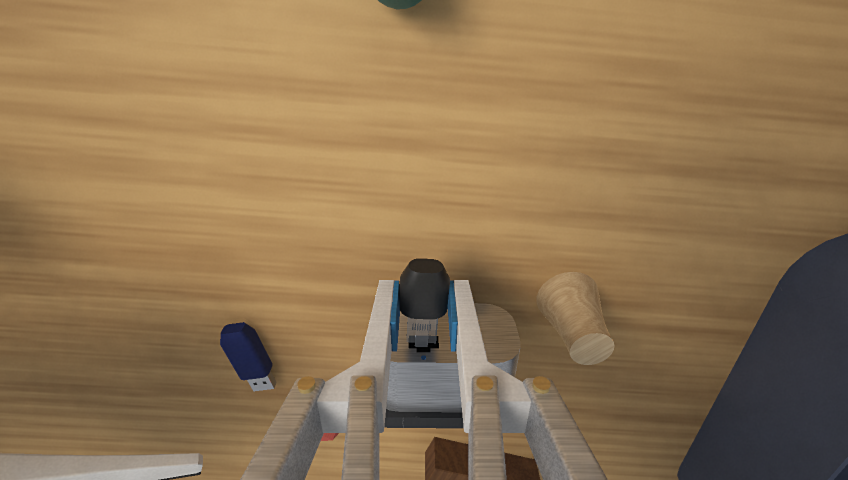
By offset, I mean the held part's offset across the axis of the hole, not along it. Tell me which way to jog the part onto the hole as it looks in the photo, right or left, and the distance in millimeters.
Right, 1 millimeter
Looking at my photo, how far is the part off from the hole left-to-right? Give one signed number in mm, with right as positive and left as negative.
-1 mm
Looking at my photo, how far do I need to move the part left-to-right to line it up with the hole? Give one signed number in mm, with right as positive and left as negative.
+1 mm
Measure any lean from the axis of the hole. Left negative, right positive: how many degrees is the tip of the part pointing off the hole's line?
-2°
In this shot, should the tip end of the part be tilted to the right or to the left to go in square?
It should be tilted to the right.
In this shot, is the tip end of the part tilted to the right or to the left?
It's tilted to the left.
